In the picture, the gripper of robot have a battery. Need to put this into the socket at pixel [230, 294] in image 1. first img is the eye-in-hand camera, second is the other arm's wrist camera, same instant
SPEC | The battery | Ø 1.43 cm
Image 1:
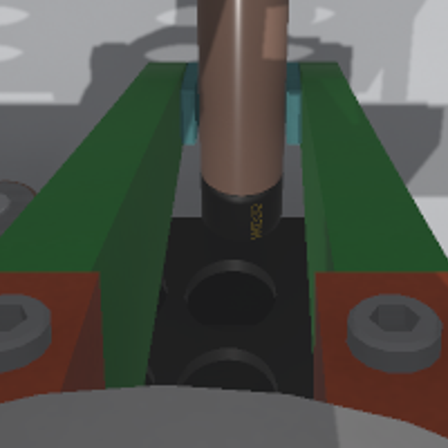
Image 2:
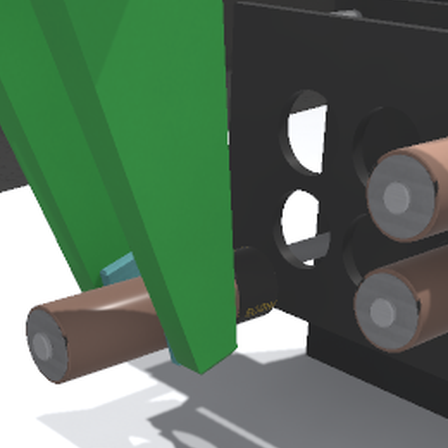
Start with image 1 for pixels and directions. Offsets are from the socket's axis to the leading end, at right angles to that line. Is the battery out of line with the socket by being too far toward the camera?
No
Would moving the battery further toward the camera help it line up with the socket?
Yes
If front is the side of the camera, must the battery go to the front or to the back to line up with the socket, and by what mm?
To the front, 8.9 mm.
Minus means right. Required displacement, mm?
2.3 mm
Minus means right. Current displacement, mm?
-2.3 mm
